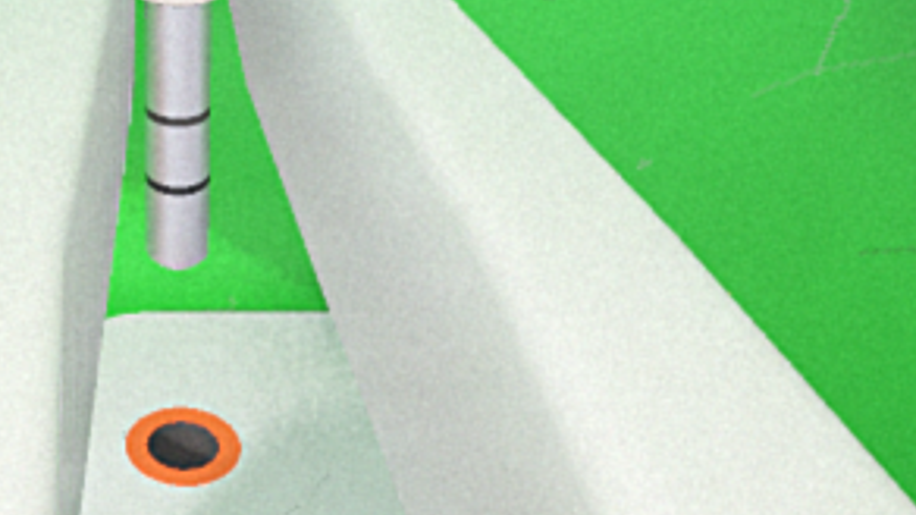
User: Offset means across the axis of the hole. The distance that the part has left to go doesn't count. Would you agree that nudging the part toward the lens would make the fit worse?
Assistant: No
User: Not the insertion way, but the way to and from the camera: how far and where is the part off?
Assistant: 11 mm too far from the camera
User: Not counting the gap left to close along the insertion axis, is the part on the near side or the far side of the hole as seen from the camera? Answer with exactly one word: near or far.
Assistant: far
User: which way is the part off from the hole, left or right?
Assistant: left
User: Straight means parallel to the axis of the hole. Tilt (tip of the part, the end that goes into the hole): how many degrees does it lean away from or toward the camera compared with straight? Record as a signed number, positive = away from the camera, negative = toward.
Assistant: 2°
